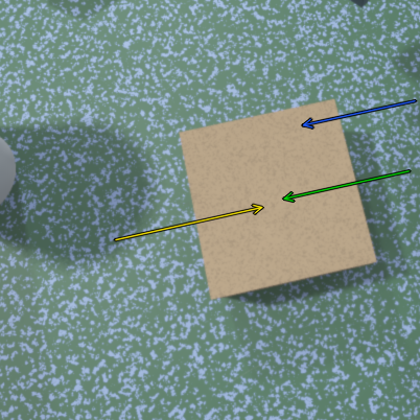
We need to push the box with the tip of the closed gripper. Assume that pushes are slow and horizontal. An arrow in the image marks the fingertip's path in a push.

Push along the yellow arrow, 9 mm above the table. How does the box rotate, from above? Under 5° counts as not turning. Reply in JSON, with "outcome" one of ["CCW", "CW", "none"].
{"outcome": "none"}
